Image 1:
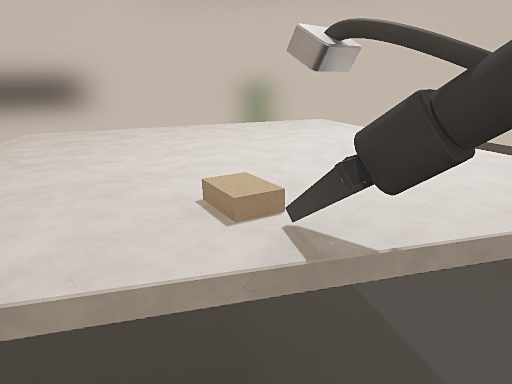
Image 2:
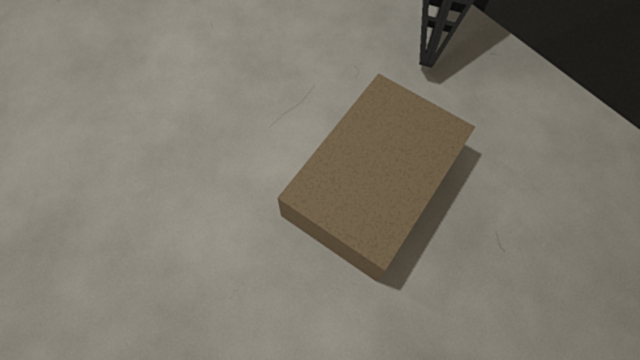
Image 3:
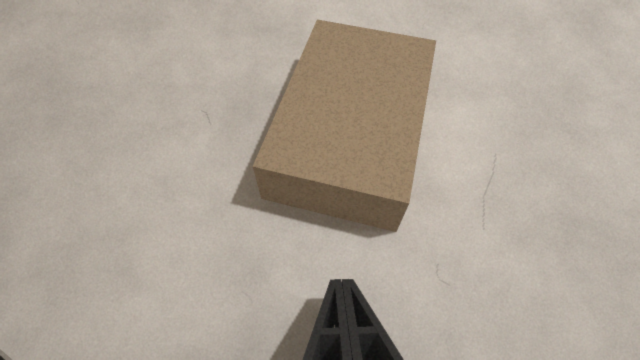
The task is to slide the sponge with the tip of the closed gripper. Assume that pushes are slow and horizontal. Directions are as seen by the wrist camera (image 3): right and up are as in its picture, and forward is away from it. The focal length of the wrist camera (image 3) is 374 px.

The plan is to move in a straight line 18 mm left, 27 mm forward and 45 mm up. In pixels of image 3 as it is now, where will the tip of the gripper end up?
[298, 179]

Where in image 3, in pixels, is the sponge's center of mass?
[353, 115]

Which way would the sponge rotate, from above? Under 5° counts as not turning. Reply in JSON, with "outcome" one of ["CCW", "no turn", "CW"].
{"outcome": "CW"}
